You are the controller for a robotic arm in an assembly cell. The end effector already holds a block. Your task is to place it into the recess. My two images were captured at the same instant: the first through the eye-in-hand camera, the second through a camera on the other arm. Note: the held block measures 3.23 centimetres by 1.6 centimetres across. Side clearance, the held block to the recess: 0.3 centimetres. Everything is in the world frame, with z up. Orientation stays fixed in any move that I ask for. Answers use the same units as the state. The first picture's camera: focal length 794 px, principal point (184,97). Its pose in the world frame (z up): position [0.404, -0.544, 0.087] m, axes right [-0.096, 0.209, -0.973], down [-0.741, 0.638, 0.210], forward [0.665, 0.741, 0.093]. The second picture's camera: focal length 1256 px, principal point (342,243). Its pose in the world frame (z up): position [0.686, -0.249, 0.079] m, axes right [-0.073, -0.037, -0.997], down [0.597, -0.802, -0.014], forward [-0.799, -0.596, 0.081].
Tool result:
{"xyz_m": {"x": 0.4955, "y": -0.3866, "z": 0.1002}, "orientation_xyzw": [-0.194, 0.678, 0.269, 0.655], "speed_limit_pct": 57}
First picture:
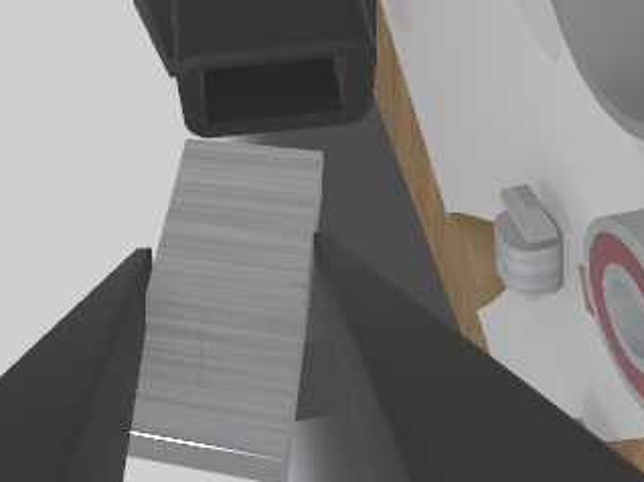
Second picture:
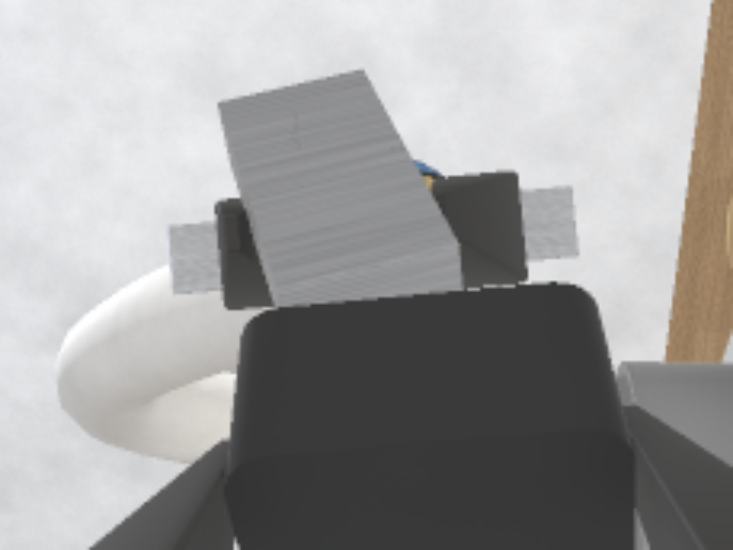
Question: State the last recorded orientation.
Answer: [-0.194, 0.678, 0.269, 0.655]
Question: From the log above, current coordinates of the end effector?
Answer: {"x": 0.4955, "y": -0.3866, "z": 0.1002}
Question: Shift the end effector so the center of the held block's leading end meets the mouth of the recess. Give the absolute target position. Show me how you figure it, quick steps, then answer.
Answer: Now at {"x": 0.4955, "y": -0.3866, "z": 0.1002}
Move by {"x": 0.0266, "y": 0.0057, "z": -0.0083}
x: 0.4955 + 0.0266 = 0.5221
y: -0.3866 + 0.0057 = -0.3809
z: 0.1002 - 0.0083 = 0.0919
Final answer: {"x": 0.5221, "y": -0.3809, "z": 0.0919}
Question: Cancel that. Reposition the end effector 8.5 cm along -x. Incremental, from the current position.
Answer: {"x": -0.0850, "y": 0.0000, "z": 0.0000}
